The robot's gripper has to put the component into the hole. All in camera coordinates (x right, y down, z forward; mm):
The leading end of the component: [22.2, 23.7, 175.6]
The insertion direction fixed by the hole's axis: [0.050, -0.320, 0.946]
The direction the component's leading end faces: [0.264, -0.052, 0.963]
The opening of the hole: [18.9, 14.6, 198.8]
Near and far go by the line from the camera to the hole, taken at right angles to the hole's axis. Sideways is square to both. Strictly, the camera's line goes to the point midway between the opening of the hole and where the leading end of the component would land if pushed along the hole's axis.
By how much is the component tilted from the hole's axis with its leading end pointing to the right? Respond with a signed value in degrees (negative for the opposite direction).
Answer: 10
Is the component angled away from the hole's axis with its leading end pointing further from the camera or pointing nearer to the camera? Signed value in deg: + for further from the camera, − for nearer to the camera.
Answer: 17
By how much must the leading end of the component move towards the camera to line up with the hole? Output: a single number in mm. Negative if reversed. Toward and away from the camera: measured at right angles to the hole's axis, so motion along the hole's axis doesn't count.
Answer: 1.8
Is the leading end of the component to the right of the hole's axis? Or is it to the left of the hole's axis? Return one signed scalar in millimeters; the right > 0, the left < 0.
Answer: 4.3
